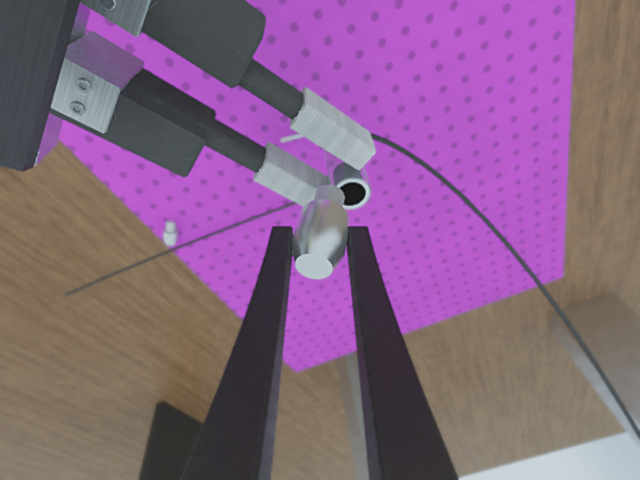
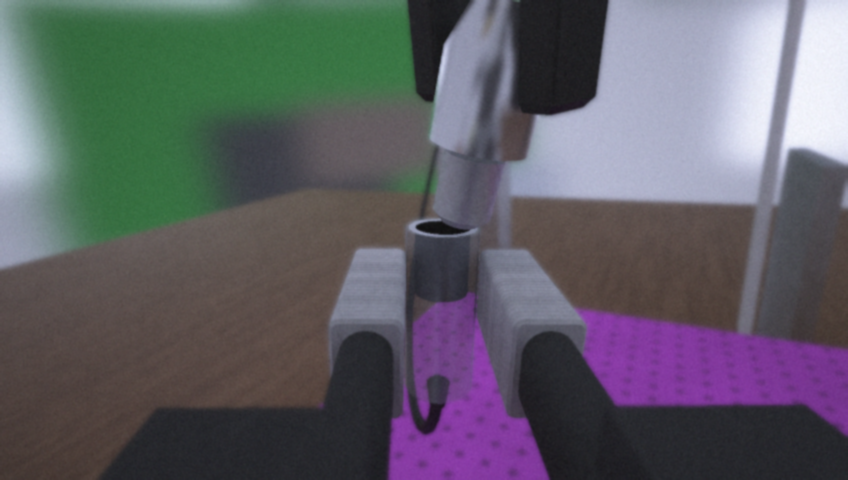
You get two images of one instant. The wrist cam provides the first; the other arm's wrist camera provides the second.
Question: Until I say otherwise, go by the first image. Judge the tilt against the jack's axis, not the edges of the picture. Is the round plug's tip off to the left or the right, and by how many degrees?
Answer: The right, 13°
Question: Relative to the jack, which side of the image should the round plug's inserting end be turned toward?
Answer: Left
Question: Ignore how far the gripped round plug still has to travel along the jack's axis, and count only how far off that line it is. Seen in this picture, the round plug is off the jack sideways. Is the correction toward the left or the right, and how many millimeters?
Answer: Toward the right, 7.6 mm
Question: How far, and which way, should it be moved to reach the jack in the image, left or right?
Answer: 7.6 mm right
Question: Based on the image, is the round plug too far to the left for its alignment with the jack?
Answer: Yes
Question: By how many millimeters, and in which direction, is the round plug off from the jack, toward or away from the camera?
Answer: 4.7 mm toward the camera
